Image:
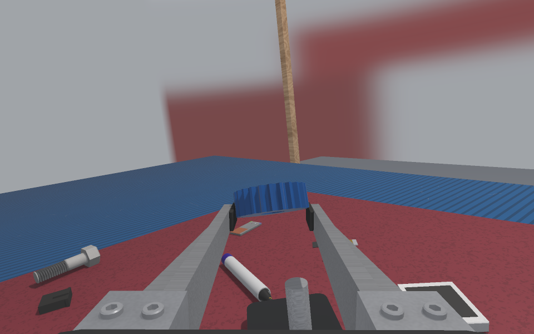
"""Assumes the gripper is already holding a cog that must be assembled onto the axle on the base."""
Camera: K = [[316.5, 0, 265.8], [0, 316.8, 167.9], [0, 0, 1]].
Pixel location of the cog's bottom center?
[272, 212]
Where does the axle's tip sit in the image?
[296, 283]
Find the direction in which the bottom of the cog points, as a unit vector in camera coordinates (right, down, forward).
[0.13, 0.97, -0.19]
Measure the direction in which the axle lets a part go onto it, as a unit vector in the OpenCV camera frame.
[0.11, 0.98, 0.17]
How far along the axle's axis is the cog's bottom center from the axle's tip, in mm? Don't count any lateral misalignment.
36.0 mm
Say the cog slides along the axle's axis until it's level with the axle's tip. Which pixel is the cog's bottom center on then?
[279, 279]
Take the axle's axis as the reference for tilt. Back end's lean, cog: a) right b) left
b
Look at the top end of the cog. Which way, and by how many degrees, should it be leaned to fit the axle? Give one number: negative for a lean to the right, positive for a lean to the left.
-2°
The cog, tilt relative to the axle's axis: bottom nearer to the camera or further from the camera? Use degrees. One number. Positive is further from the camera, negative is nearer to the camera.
-20
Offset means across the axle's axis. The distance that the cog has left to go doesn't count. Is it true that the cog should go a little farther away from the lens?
No
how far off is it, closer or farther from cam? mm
farther, 5.1 mm
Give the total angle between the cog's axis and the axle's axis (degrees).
20
